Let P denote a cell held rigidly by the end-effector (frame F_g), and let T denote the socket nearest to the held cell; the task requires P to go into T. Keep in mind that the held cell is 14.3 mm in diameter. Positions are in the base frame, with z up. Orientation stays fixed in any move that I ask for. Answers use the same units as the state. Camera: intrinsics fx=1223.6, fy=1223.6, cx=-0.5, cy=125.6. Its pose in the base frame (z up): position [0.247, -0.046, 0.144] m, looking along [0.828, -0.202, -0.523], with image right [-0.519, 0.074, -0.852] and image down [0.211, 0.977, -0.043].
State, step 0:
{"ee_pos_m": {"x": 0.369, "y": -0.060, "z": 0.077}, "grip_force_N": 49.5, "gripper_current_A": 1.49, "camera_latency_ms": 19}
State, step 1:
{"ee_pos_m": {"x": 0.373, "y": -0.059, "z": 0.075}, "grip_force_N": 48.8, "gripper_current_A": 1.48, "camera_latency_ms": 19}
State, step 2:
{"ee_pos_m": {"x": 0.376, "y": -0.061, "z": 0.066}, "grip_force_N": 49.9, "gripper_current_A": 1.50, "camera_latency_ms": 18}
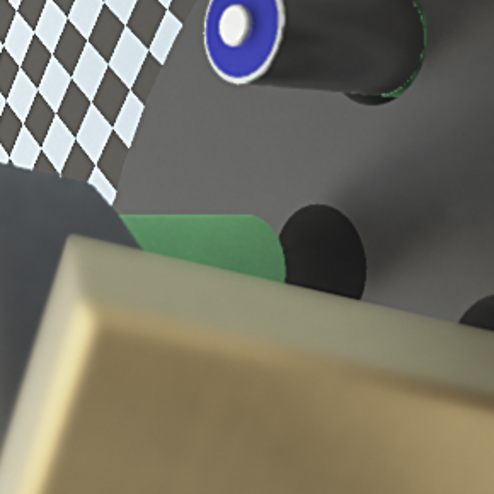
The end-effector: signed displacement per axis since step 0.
{"x": 0.007, "y": -0.001, "z": -0.011}

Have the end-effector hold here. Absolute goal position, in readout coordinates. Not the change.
{"x": 0.376, "y": -0.061, "z": 0.066}

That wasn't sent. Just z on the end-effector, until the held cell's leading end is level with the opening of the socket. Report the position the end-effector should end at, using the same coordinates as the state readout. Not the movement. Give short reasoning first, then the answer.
Now at {"x": 0.376, "y": -0.061, "z": 0.066}
Move by {"x": 0.000, "y": 0.000, "z": -0.012}
x: 0.376 + 0.000 = 0.376
y: -0.061 + 0.000 = -0.061
z: 0.066 - 0.012 = 0.054
So: {"x": 0.376, "y": -0.061, "z": 0.054}
